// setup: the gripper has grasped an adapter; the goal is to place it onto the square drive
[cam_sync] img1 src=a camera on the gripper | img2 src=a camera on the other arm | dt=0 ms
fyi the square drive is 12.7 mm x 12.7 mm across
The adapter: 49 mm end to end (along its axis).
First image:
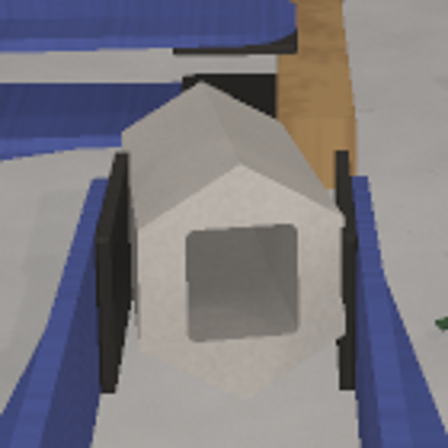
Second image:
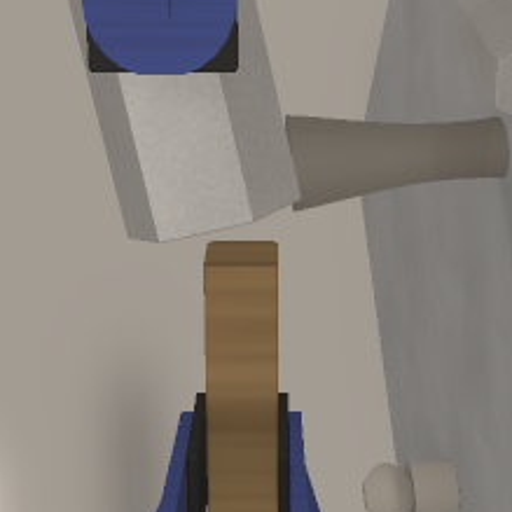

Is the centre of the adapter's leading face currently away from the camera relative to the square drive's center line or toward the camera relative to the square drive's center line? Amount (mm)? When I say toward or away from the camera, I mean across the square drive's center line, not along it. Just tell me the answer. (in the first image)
toward, 2.9 mm
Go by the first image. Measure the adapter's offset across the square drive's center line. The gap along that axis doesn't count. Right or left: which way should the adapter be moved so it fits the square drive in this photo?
right
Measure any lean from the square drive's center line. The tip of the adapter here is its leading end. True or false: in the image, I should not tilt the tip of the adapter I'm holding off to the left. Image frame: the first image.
True
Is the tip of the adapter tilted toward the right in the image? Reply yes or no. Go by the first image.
no
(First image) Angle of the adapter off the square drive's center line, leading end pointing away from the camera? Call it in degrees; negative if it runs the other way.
13
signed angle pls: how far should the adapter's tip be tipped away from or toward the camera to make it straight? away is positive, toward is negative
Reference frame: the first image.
-13°
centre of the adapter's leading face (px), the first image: x=203, y=172
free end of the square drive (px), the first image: x=317, y=154
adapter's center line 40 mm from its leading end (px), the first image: x=233, y=256
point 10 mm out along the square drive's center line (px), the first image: x=318, y=184
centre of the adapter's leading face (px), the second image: x=214, y=219
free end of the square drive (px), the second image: x=241, y=253
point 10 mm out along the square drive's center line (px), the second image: x=241, y=198
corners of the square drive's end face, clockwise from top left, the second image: x=207, y=241, x=277, y=241, x=278, y=266, x=202, y=266
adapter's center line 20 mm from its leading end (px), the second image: x=184, y=94
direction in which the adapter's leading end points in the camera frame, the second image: [0.23, 0.97, 0.10]
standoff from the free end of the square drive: 12.0 mm
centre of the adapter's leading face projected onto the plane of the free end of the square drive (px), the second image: x=215, y=291
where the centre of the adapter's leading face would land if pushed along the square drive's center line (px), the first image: x=206, y=135
